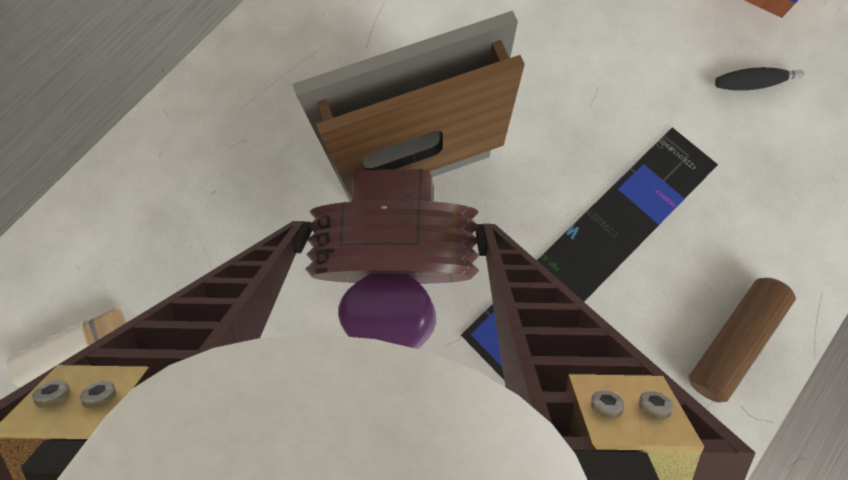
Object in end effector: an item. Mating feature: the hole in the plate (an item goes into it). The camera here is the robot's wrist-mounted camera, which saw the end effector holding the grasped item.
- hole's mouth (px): (404, 154)
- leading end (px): (394, 178)
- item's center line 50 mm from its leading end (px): (389, 323)
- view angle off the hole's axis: 65 degrees
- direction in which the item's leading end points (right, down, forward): [0.02, -0.97, 0.25]
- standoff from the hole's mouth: 6.1 mm
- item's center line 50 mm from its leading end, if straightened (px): (445, 314)
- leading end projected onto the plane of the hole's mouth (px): (388, 163)
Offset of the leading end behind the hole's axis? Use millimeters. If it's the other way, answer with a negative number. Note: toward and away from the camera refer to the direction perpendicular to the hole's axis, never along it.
2.5
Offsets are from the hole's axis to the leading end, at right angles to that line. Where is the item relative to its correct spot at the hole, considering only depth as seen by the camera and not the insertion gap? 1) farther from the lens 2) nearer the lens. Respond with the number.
1
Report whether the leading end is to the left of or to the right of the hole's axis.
left
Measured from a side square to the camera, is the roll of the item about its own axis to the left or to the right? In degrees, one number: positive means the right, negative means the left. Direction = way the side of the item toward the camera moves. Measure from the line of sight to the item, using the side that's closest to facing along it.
-8
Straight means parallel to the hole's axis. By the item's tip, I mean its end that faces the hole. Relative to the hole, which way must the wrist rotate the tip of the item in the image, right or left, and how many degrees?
Left, 21 degrees
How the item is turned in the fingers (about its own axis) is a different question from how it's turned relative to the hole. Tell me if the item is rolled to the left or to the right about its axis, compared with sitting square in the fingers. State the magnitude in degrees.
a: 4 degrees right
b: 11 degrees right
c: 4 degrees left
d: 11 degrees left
c
